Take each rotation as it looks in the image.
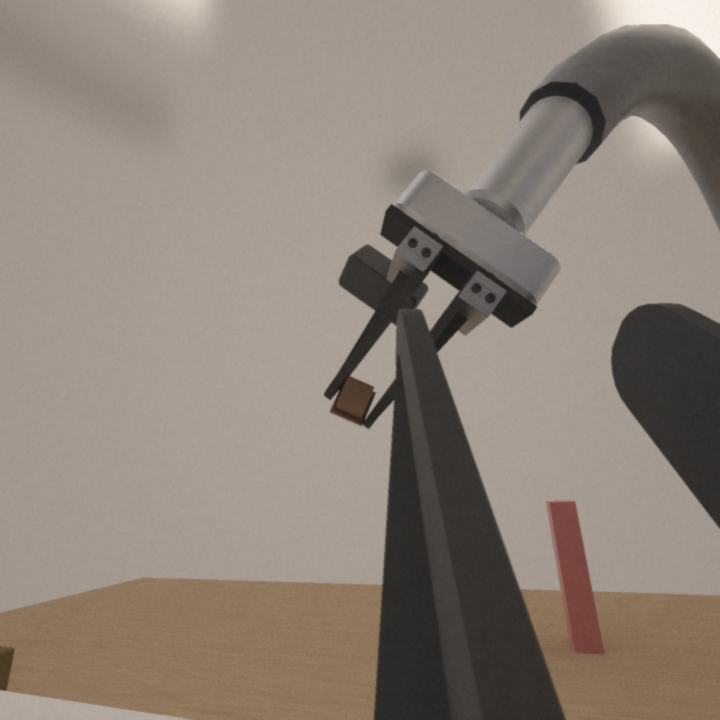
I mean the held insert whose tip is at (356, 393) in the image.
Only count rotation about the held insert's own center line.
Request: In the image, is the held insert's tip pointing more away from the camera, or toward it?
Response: toward
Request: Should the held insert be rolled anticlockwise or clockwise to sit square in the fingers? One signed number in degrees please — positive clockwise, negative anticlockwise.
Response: 13.2
